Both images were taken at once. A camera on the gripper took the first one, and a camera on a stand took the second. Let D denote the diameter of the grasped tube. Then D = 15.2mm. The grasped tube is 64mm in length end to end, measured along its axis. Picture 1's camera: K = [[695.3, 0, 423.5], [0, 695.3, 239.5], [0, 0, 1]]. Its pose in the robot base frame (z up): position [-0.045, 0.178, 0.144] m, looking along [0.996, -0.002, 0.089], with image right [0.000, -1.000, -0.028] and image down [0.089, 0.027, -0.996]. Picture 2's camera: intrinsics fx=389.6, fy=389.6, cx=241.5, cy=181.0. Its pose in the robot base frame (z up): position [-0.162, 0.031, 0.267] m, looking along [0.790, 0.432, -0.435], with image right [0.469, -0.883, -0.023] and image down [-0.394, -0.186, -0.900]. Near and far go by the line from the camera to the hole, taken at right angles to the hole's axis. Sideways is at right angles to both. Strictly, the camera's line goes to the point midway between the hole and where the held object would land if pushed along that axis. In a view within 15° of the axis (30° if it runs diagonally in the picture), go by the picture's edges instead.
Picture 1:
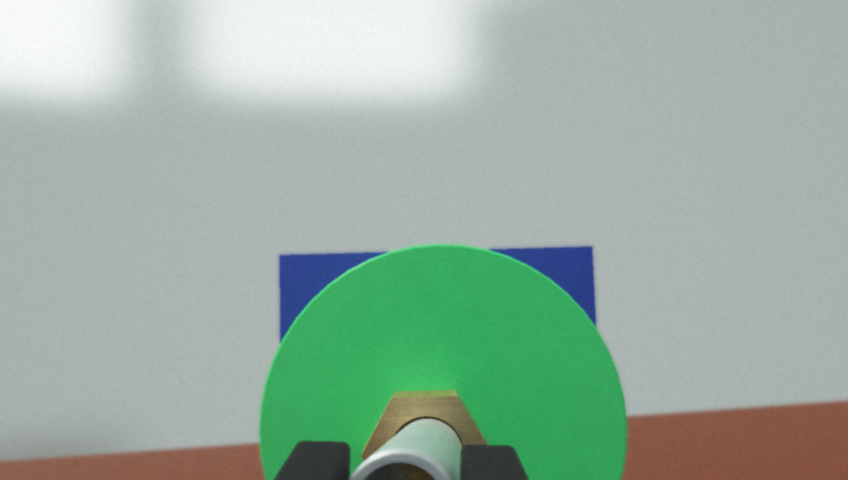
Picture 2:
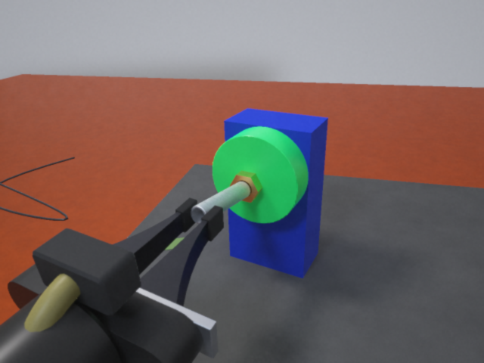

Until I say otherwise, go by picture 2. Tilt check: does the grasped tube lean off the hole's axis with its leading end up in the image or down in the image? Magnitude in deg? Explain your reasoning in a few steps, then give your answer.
Leading end at [242, 189]
50 mm back along its center line: [209, 208]
If it were straight, that would be at [212, 215]
The difference has a component of 7.3 px up in the image
At about 1.28 px/mm, that's 7.3 / 1.28 = 5.7 mm
Its tail end leans asin(5.7 / 50) = 7° that way, so its leading end points down in the image
=> Down, 7°
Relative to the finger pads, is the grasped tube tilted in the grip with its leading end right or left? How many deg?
Right, 4°
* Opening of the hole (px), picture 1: [426, 454]
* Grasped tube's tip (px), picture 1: [427, 455]
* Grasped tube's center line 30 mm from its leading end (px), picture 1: [418, 474]
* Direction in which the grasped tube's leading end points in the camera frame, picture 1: [0.06, 0.19, 0.98]
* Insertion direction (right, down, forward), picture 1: [0.00, 0.09, 1.00]
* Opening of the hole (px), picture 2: [243, 188]
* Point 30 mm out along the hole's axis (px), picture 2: [226, 203]
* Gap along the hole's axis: 2.1 mm
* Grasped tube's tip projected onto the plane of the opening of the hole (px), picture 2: [243, 188]
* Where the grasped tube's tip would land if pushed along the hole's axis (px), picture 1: [427, 453]
